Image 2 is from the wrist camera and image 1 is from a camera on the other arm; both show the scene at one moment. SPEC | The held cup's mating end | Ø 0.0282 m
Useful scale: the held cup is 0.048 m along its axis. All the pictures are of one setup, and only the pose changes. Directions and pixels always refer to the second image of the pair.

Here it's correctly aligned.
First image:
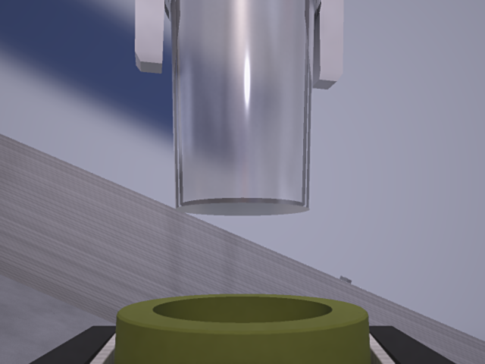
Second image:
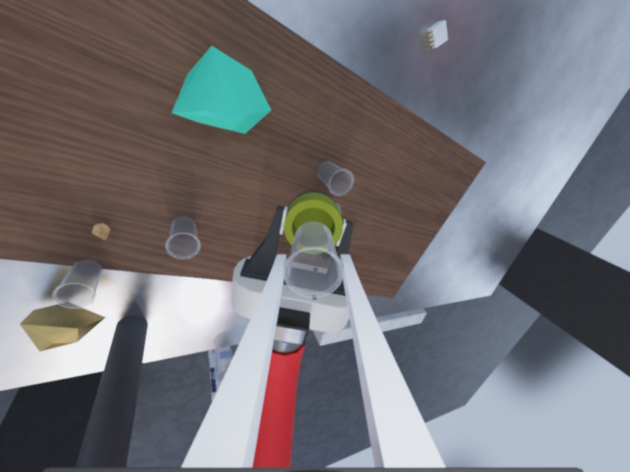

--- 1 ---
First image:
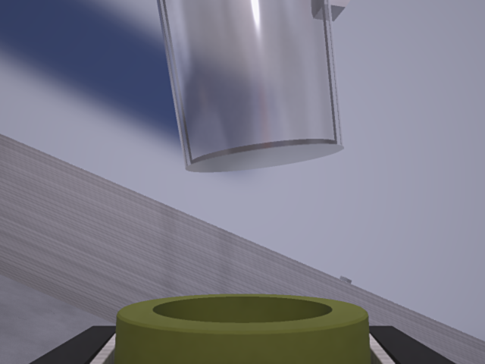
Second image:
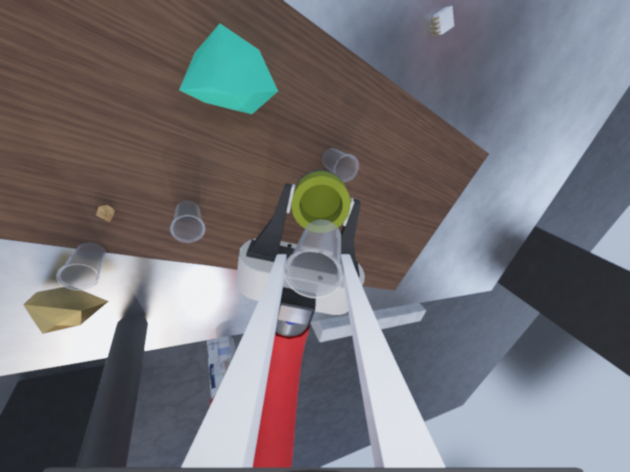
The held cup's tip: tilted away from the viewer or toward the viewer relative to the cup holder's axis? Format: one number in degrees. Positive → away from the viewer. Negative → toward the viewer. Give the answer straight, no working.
-3
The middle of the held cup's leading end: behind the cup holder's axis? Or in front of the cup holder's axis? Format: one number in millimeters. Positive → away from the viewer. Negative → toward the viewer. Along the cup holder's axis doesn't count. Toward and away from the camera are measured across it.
15

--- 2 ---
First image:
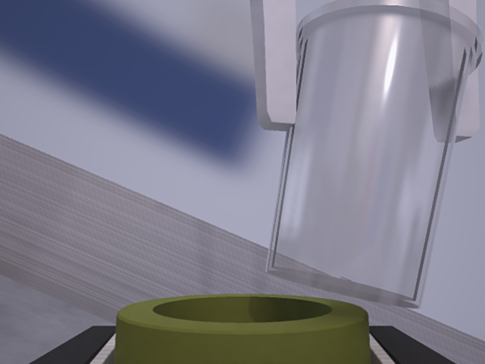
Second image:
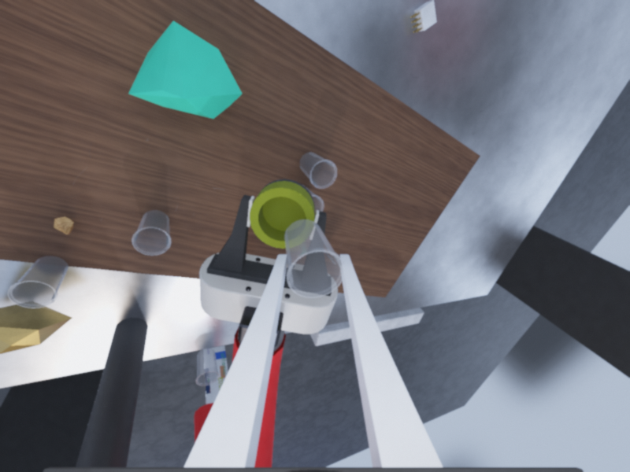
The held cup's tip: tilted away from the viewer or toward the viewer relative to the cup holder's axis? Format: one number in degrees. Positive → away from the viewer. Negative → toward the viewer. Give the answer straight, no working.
-2
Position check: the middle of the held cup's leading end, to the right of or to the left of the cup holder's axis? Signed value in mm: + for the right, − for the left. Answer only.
18
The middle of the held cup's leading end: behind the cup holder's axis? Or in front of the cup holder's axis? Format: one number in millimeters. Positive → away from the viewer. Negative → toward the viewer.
8
